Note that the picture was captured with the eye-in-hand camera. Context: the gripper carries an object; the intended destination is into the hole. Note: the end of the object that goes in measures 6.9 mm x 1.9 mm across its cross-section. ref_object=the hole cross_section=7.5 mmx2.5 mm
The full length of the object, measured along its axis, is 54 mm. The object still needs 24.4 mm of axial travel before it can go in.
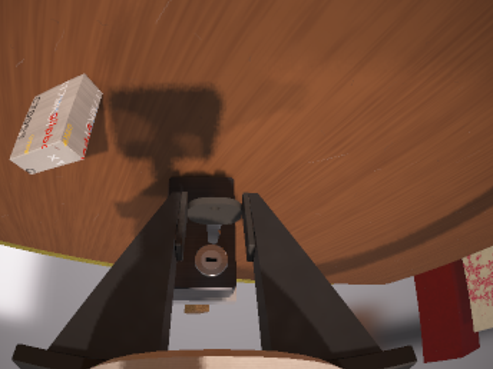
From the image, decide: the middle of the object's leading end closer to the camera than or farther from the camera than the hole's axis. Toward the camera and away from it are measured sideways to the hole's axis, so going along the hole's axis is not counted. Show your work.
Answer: Tip at (213, 241), hole at (211, 259)
Gap along the axis ≈ 24.4 mm
Pushed straight in, it lands at (213, 253)
Its miss has a component of 5.9 px farther from the camera
Scale that way ≈ 1.52 px/mm
Offset = 5.9 / 1.52 = 3.9 mm
Answer: farther
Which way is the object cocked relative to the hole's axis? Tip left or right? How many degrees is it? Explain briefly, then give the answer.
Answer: Tip at (213, 241)
50 mm back along its center line: (215, 204)
If it were straight, that would be at (215, 204)
The difference has a component of 0.0 px right
At about 2.4 px/mm, that's 0.0 / 2.4 = 0.0 mm
Its tail end leans asin(0.0 / 50) = 0° that way
Answer: 0 deg
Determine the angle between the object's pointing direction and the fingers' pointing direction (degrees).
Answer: 63
